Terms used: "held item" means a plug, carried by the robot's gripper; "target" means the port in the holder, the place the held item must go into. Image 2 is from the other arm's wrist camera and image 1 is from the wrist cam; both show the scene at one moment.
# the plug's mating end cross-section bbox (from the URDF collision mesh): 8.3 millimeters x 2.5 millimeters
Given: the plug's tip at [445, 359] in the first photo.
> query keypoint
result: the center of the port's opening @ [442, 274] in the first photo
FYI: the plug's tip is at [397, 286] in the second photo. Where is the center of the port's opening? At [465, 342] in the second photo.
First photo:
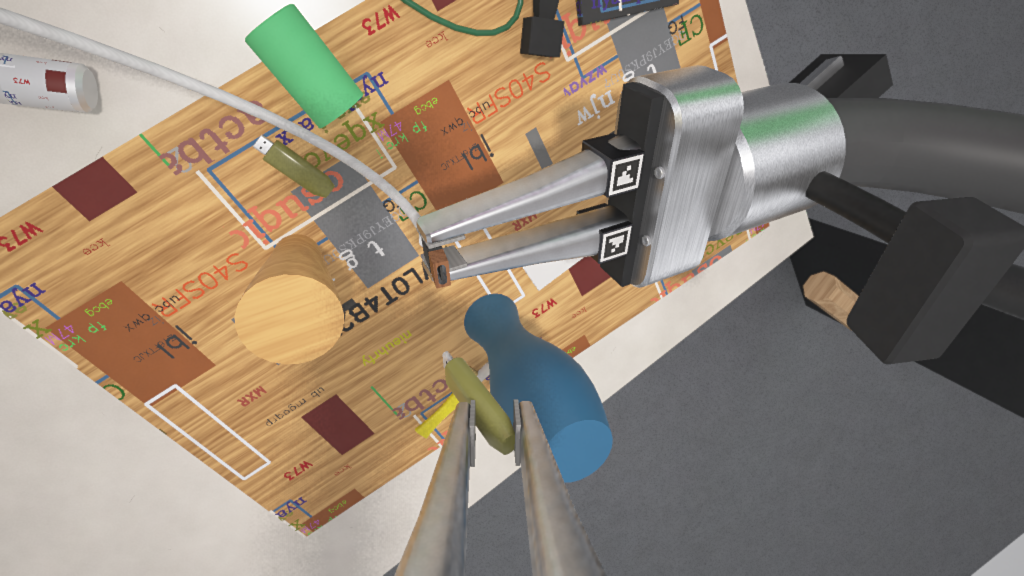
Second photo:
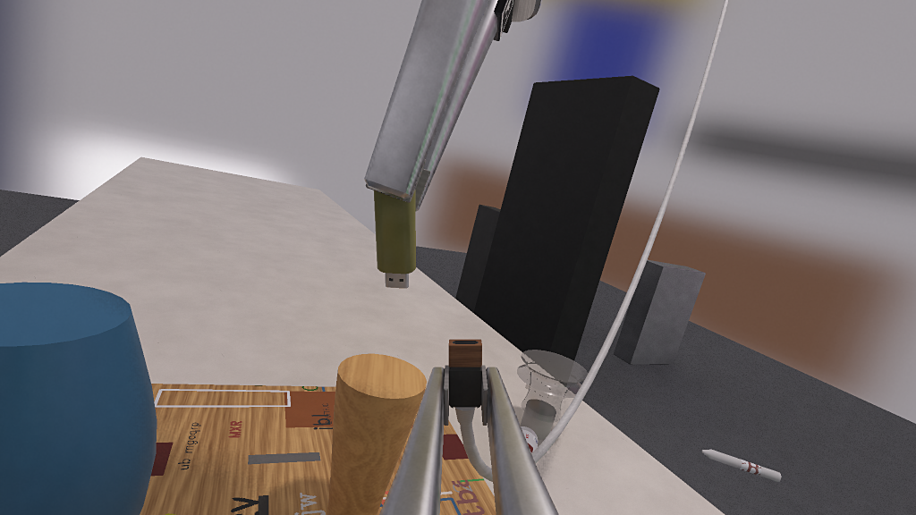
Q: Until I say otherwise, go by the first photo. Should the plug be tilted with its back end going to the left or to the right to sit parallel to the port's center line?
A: Left
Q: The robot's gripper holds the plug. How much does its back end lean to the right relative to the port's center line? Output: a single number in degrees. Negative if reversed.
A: 13
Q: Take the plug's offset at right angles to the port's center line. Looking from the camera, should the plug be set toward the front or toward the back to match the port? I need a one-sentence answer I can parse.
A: It should be set toward the front.
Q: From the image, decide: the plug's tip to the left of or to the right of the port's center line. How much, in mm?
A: 9.2 mm left
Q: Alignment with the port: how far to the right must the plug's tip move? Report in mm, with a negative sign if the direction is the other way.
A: 9.2
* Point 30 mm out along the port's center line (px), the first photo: [463, 328]
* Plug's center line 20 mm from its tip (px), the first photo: [472, 394]
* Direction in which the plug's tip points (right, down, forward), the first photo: [-0.54, -0.51, 0.67]
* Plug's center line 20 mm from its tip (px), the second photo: [395, 234]
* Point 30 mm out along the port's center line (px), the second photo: [465, 258]
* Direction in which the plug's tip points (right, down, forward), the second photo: [-0.03, 0.91, 0.41]
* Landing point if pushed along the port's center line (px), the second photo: [398, 336]
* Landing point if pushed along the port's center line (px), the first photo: [434, 325]
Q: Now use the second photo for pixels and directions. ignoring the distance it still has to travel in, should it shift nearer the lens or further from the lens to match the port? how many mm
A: nearer the lens, 6.9 mm
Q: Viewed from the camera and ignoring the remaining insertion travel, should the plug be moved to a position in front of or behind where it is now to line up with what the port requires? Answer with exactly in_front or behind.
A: in_front
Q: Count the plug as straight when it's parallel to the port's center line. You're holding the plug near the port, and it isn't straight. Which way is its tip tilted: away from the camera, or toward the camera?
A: away
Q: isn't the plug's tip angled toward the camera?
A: no
